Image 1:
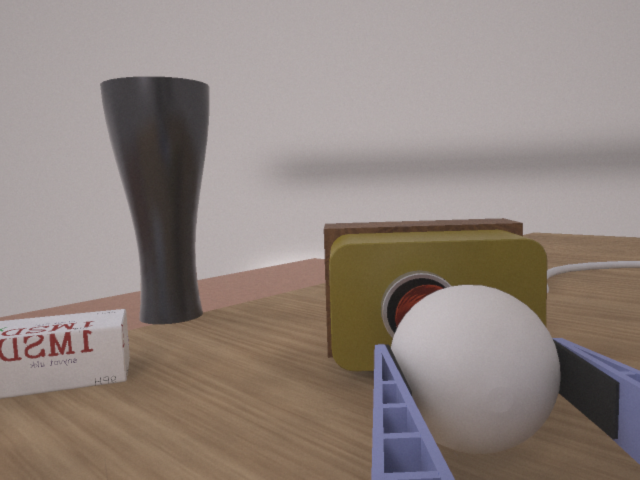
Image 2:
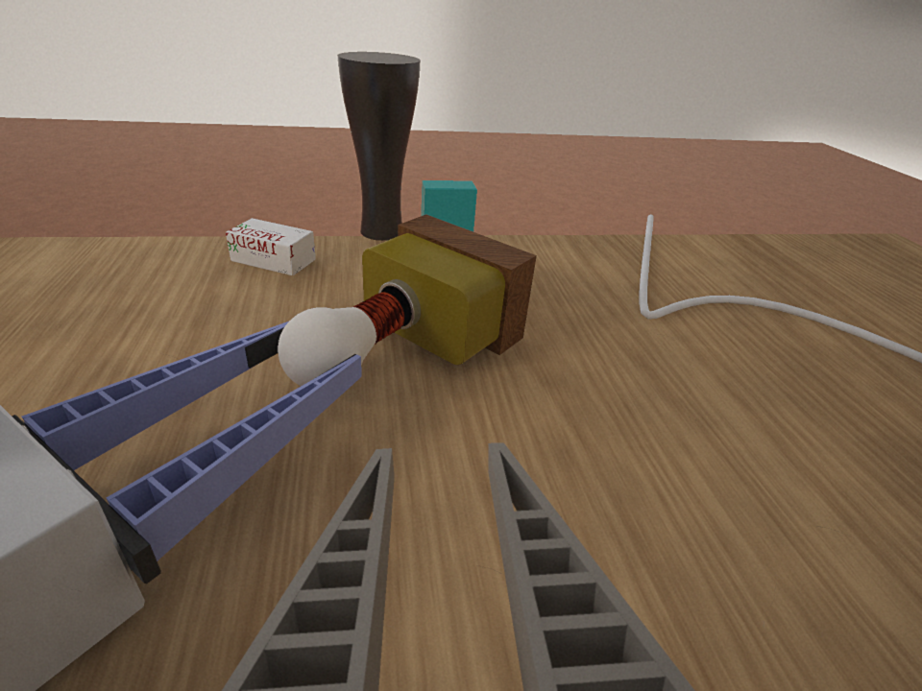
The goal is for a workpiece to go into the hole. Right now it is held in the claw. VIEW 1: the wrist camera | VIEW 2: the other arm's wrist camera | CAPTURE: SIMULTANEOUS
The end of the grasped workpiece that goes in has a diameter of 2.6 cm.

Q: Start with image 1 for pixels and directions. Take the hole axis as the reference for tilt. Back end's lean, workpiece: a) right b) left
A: a

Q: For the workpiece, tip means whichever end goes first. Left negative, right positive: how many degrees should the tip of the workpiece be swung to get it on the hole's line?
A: 3°

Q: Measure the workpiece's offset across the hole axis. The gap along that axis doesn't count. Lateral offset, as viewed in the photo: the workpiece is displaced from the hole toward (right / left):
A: Right

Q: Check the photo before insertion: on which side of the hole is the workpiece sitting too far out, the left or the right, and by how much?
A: The right, 1.2 mm

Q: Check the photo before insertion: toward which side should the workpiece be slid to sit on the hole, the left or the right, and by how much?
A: The left, 1.2 mm
